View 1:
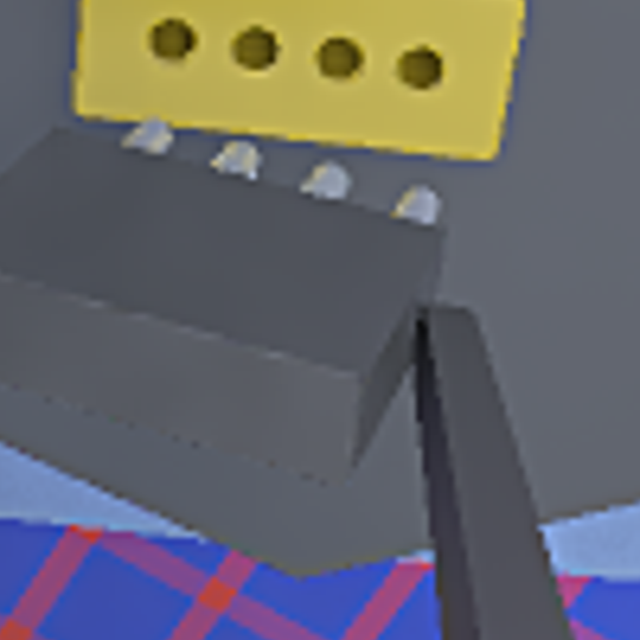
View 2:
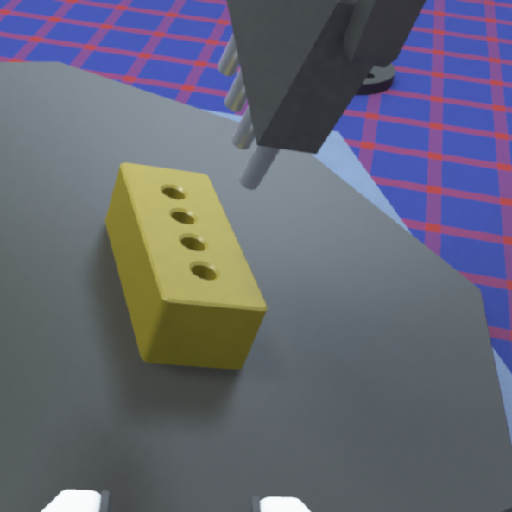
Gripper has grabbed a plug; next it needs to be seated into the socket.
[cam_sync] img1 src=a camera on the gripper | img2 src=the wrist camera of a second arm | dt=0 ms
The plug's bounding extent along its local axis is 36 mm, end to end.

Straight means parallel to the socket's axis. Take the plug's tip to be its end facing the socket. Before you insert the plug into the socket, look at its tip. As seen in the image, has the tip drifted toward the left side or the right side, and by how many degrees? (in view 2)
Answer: The left side, 7 degrees
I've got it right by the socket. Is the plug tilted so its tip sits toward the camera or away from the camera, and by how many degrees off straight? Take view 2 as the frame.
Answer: Tip away from the camera, 18°
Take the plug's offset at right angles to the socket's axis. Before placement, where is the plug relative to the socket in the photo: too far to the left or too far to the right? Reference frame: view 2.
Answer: It's too far to the right.
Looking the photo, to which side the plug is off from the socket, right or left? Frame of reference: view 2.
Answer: Right
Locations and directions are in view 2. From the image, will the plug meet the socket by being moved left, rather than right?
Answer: Yes
